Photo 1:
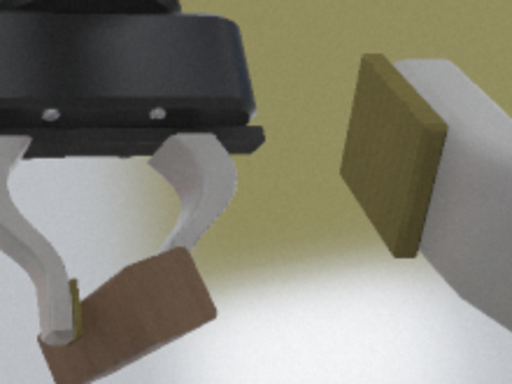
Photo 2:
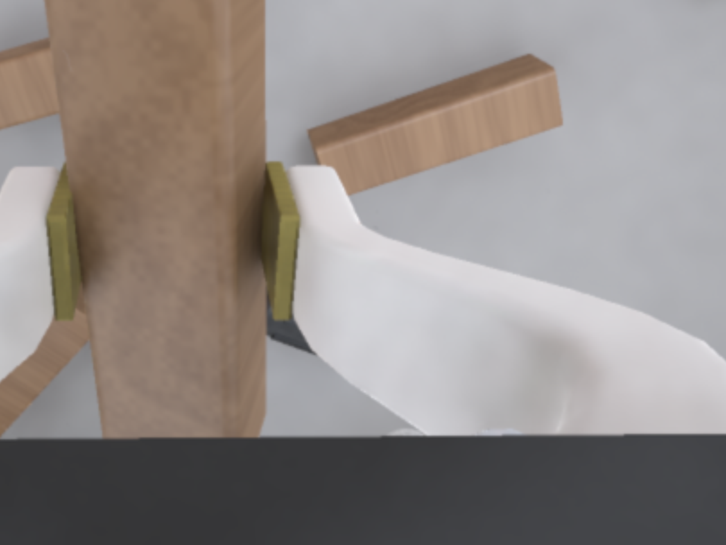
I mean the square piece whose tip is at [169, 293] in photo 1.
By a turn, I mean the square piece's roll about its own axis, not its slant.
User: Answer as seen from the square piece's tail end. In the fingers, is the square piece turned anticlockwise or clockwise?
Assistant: Clockwise
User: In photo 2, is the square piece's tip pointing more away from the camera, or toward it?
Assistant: Away
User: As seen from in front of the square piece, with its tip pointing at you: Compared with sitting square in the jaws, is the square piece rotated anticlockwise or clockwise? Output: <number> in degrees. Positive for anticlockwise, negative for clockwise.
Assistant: 18
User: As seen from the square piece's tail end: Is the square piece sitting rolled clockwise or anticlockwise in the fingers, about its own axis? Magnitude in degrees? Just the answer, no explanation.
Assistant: 18 deg clockwise
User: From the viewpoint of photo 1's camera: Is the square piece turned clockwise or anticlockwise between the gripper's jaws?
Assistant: Anticlockwise
